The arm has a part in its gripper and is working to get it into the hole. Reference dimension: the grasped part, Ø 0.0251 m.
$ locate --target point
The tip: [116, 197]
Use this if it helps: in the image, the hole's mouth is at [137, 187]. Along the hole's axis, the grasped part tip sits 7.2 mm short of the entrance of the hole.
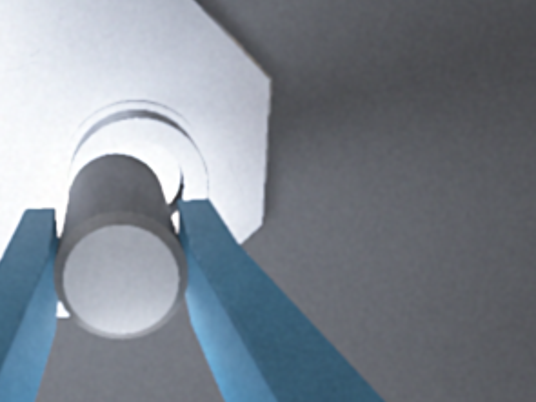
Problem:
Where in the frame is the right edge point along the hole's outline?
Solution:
[184, 187]
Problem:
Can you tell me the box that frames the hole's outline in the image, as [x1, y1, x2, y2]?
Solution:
[90, 141, 184, 232]
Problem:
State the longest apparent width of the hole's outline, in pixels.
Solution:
95
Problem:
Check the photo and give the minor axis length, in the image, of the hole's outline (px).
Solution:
91
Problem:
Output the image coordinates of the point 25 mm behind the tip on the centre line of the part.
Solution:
[117, 226]
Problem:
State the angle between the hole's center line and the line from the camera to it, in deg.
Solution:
15
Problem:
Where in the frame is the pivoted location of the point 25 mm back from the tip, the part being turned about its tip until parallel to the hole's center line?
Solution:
[117, 227]
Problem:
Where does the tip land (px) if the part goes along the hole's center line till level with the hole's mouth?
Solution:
[115, 190]
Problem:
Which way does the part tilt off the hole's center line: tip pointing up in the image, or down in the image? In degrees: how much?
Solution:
0°
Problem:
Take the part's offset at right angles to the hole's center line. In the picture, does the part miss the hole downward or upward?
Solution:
It misses downward in the picture.
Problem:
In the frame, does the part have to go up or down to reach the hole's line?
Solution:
It has to go up in the frame.
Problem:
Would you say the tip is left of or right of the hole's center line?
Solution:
left
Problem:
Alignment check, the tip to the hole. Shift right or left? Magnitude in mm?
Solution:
5.9 mm right
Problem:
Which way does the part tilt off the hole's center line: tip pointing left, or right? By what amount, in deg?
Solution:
0°
